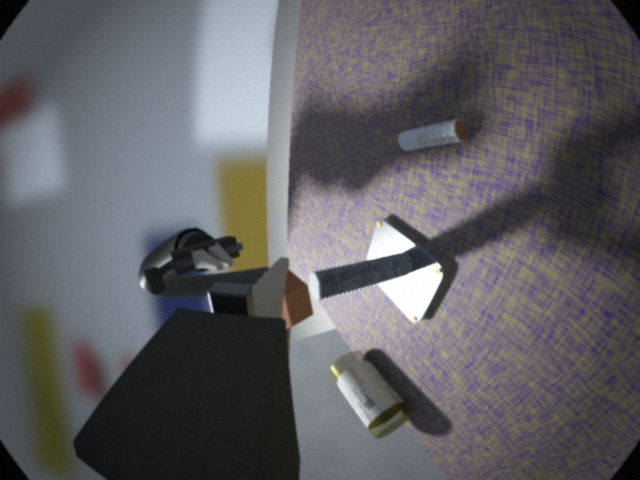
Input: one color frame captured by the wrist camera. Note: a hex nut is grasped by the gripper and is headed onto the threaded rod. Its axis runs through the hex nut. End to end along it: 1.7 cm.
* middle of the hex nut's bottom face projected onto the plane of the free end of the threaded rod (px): (314, 291)
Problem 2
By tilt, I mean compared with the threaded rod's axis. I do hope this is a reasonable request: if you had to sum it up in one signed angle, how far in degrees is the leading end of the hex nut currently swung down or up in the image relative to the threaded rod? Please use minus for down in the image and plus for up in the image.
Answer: +9.5°
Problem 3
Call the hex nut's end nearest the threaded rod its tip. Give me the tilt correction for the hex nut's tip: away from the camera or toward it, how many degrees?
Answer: Toward the camera, 18.7°
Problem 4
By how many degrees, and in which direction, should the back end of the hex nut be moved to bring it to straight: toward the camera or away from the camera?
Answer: 18.7°, away from the camera
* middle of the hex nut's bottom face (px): (294, 296)
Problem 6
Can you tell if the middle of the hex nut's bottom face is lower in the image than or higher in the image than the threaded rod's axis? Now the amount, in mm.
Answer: lower, 3.5 mm
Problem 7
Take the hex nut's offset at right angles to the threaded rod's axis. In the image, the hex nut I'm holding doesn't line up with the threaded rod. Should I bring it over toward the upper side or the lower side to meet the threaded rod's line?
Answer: upper
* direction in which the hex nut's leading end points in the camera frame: [0.70, -0.20, 0.69]
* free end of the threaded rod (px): (314, 286)
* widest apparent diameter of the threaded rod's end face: 28 px
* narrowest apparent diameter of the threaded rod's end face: 10 px
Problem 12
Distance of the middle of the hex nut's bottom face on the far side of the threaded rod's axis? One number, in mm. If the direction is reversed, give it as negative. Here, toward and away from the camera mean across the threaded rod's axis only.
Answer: +2.4
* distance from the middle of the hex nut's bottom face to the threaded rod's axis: 4.2 mm
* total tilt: 20.9 degrees
